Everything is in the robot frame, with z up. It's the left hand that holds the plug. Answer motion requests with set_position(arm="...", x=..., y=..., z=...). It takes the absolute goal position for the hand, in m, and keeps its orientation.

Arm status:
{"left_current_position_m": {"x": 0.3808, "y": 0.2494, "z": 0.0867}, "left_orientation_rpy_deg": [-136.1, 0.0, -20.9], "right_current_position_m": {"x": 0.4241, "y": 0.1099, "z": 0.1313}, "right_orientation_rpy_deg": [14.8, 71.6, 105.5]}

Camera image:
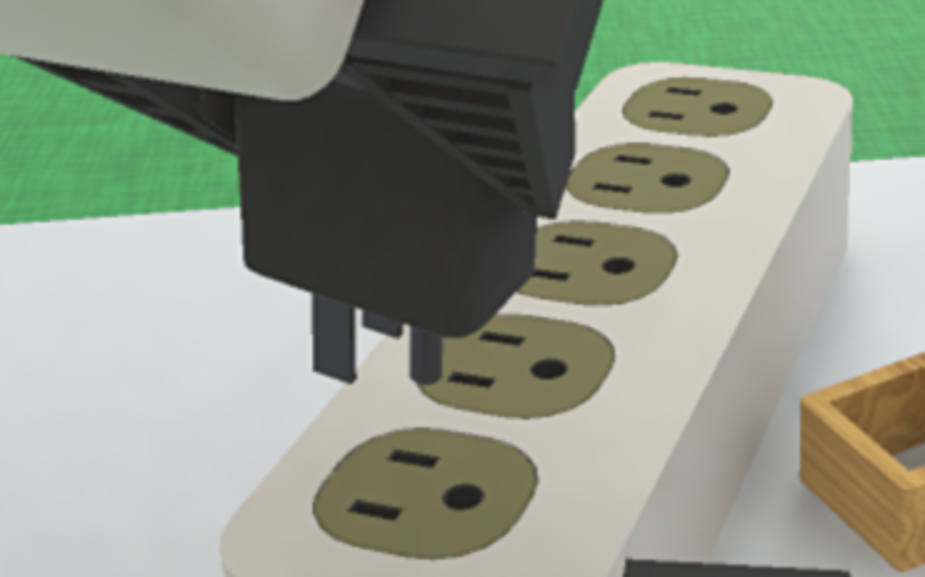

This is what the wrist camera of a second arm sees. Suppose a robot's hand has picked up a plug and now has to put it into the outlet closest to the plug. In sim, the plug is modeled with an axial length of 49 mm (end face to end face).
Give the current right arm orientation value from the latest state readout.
[14.8, 71.6, 105.5]

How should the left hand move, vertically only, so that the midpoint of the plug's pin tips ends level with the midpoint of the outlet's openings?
set_position(arm="left", x=0.3808, y=0.2494, z=0.0674)
